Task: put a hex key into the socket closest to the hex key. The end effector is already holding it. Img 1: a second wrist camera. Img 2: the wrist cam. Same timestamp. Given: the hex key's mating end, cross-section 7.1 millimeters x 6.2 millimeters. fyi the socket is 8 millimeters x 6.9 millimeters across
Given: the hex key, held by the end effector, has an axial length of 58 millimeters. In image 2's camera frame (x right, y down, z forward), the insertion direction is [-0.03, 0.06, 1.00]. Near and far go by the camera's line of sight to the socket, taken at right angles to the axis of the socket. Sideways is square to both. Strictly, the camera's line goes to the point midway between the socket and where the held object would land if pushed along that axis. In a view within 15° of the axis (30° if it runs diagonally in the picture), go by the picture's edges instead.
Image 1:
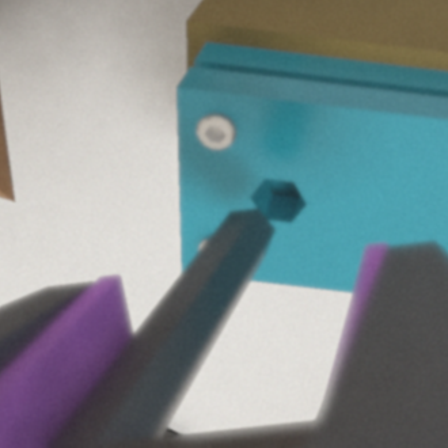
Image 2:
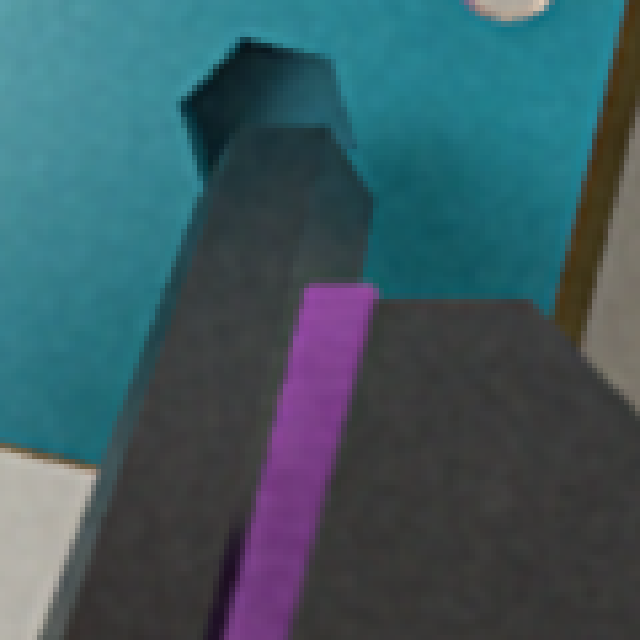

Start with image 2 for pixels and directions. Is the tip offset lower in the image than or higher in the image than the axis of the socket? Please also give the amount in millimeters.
Lower, 2 mm

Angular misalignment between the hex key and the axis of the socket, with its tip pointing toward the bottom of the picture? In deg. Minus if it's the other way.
-16

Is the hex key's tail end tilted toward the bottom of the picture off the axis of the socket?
Yes

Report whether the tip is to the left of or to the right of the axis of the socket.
Right

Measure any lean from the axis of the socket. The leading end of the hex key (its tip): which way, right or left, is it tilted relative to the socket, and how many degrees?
Right, 3°

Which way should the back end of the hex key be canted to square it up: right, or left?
It should be canted right.

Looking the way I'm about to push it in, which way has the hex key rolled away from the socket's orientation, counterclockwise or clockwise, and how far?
Counterclockwise, 15°.

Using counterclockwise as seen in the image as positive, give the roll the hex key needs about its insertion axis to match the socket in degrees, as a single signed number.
-15
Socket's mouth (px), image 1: x=278, y=200
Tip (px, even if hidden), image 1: x=249, y=231
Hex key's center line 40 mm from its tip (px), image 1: x=141, y=391
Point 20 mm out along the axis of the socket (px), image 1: x=246, y=293
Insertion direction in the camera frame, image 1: [0.04, -0.47, 0.88]
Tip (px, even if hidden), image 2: x=286, y=197
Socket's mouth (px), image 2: x=268, y=125
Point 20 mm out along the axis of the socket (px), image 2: x=242, y=144
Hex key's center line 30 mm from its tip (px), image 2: x=194, y=537
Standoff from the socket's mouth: 11 mm
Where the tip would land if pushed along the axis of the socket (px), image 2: x=296, y=182
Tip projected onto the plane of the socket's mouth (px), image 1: x=266, y=186
